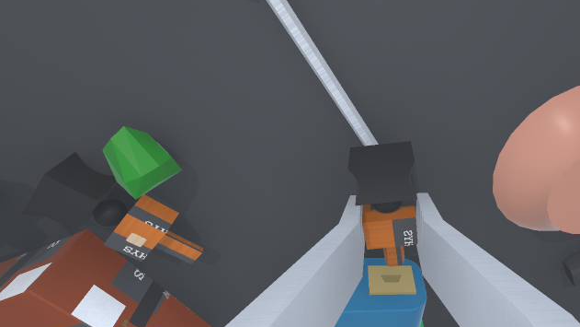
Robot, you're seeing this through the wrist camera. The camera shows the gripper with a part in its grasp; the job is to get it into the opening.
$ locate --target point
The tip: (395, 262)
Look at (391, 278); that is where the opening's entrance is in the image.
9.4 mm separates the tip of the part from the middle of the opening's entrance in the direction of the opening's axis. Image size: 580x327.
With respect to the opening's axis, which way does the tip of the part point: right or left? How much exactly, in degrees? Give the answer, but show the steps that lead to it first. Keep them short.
Tip at (395, 262)
50 mm back along its center line: (382, 167)
If it were straight, that would be at (409, 167)
The difference has a component of 26.2 px left
At about 2.71 px/mm, that's 26.2 / 2.71 = 9.7 mm
Its tail end leans asin(9.7 / 50) = 11° that way, so its tip points right
Answer: 11° right

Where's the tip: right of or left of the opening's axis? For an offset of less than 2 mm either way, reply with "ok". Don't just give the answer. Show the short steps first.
Tip at (395, 262), opening at (391, 278)
Gap along the axis ≈ 9.4 mm
Pushed straight in, it lands at (393, 276)
Its miss has a component of 1.5 px right
Scale that way ≈ 2.1 px/mm
Offset = 1.5 / 2.1 = 0.7 mm
Answer: ok

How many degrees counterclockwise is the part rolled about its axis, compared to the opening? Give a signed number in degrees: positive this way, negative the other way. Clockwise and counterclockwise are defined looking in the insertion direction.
-3

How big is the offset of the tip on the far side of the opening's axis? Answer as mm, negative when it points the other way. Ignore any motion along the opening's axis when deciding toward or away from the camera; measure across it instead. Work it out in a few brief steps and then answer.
Tip at (395, 262), opening at (391, 278)
Gap along the axis ≈ 9.4 mm
Pushed straight in, it lands at (393, 276)
Its miss has a component of 1.8 px farther from the camera
Scale that way ≈ 1.57 px/mm
Offset = 1.8 / 1.57 = 1.1 mm
Answer: +1.1

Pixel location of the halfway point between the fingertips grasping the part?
(389, 219)
